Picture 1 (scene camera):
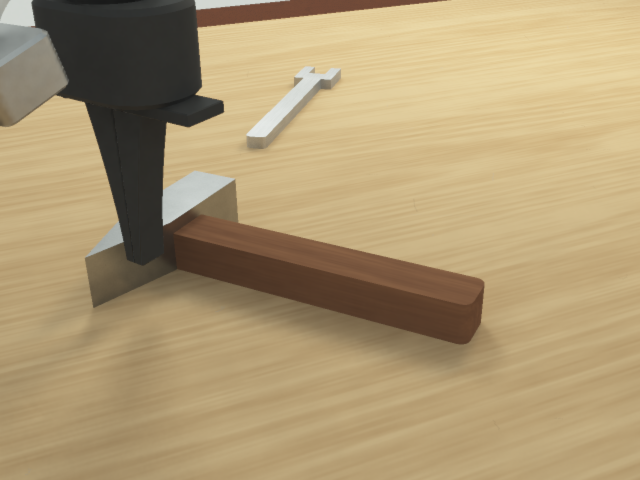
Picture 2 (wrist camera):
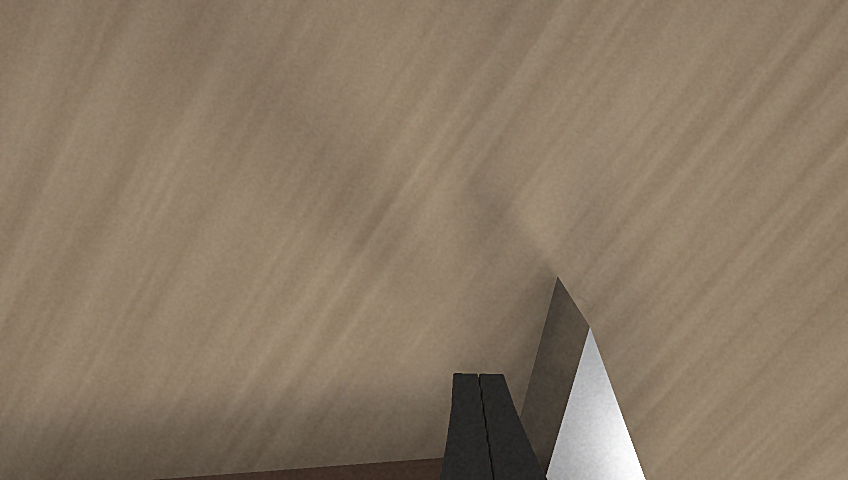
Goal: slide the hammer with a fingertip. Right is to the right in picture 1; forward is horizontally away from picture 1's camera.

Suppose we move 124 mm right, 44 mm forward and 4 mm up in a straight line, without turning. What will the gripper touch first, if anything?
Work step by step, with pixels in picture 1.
Path of the gripper's tip: (146, 258) to (380, 211)
Height above the table: 27 mm to 31 mm
Nothing is in the way.
Answer: Nothing
